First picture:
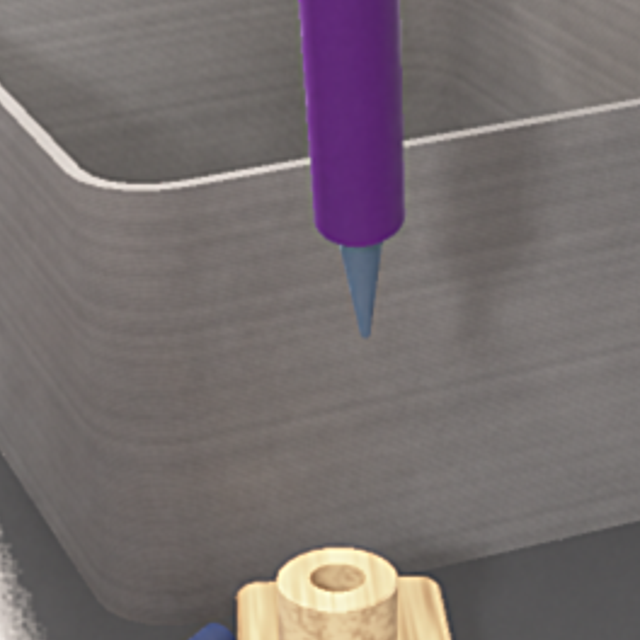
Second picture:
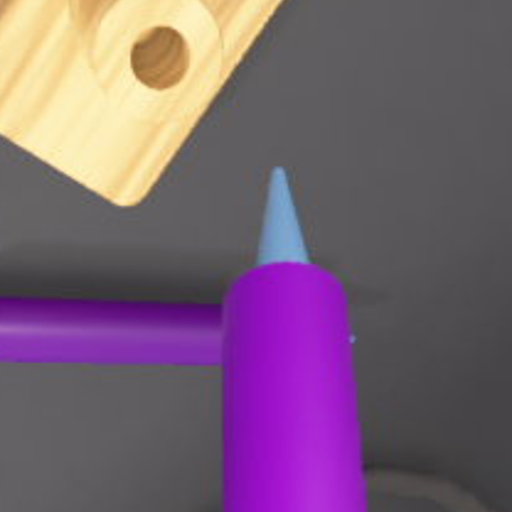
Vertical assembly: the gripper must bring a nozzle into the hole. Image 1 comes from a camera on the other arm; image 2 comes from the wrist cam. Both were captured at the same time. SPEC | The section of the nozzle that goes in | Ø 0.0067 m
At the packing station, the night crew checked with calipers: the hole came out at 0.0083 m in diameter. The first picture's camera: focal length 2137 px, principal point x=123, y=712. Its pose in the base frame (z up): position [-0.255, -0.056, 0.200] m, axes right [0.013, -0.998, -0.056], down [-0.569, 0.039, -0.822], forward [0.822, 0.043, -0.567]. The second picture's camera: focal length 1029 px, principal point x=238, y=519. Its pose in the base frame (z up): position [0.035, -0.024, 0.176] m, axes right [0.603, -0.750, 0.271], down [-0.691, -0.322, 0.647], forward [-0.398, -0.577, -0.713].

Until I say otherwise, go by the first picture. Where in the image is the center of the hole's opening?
x=337, y=577
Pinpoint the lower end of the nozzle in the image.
x=365, y=335
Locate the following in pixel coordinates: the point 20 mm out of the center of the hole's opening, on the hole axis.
x=337, y=457
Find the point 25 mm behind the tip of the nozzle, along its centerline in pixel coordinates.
x=358, y=195
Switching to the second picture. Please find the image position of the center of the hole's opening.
x=160, y=58
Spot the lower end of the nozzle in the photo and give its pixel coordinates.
x=278, y=172
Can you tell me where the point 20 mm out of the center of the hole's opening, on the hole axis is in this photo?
x=196, y=112
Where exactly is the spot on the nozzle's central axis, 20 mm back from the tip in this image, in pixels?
x=283, y=299
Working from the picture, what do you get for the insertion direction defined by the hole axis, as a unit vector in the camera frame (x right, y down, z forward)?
[-0.27, -0.65, 0.71]
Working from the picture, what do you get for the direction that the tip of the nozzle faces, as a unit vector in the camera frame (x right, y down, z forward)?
[-0.01, -0.81, 0.58]
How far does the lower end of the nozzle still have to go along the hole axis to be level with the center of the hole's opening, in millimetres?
37.7 mm
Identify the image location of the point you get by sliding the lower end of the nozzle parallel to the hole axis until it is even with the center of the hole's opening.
x=194, y=59
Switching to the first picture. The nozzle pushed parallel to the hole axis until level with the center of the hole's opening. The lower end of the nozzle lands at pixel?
x=363, y=568
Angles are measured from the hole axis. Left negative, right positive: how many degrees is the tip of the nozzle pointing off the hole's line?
2°
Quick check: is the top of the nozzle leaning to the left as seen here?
Yes.
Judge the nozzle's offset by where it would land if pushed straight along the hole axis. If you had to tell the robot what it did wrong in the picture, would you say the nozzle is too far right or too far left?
I'd say it's too far right.
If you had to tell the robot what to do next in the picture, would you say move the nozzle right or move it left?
I'd say move it left.
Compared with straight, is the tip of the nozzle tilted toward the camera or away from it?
The tip is tilted 19° away from the camera.
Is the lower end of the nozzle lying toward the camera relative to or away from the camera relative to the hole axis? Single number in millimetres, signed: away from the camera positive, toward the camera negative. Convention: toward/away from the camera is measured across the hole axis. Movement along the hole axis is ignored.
2.8
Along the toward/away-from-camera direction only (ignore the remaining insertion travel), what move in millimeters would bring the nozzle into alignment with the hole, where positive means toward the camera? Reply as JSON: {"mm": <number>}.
{"mm": 2.8}
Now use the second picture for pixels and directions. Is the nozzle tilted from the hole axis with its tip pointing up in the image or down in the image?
up
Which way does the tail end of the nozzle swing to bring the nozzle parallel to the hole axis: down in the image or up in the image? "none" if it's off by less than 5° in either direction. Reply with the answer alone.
up
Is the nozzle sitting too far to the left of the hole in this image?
No
